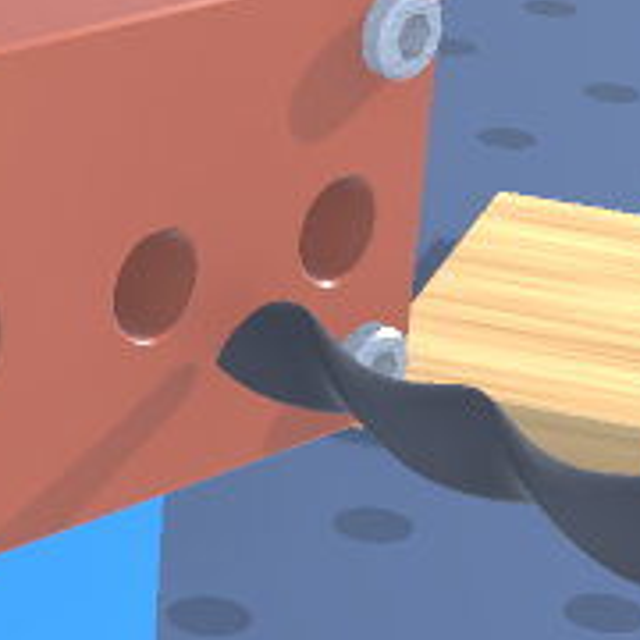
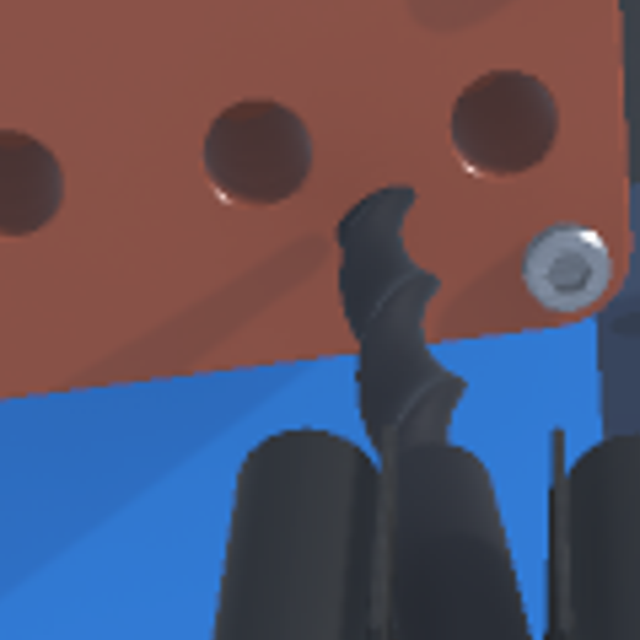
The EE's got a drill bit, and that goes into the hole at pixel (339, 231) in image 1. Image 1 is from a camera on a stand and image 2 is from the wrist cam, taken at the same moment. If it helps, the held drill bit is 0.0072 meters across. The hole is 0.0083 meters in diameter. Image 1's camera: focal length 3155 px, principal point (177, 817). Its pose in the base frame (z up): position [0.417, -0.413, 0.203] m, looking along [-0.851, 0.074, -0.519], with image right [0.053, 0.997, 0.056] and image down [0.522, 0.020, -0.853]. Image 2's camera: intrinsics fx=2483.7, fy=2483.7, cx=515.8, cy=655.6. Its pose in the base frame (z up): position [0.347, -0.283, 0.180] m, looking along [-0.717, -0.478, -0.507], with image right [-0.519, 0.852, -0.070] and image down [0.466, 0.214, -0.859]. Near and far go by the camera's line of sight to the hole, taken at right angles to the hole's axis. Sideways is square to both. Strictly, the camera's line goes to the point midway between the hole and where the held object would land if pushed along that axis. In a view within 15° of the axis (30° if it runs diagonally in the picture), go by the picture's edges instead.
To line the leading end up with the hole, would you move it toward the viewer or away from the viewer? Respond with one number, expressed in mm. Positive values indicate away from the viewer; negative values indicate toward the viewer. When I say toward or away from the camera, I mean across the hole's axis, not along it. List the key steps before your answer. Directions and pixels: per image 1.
Image 1: leading end at (250, 335), hole at (339, 231)
Image 2: leading end at (375, 214), hole at (503, 125)
Let g be the gap along the axis, d the offset away from image 1's camera, and s the offset downward in image 1
s ≈ 9.6 mm
In image 1 it looks -3.2 mm out along the axis: 0.78 g + 0.63 d - 0.02 s = -3.2
In image 2 it looks -11.8 mm across the axis (right is positive): 0.64 d - 0.77 s = -11.8
Solving: g = 1.7 mm, d = -6.9 mm
Final answer: 6.9
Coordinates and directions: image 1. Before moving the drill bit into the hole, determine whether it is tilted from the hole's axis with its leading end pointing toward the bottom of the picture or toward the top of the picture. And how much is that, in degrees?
1 degree up
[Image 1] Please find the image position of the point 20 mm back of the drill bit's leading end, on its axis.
(442, 429)
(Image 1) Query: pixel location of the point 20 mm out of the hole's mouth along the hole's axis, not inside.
(540, 313)
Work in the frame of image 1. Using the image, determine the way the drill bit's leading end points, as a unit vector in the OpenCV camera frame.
[-0.66, -0.42, 0.62]
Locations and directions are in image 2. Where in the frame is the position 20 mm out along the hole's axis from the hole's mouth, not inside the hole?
(549, 214)
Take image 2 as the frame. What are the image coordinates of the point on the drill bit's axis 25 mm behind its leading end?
(401, 342)
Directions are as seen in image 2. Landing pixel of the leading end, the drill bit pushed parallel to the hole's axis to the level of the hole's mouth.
(372, 207)
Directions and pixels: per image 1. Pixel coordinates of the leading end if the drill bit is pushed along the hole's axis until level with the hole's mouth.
(234, 328)
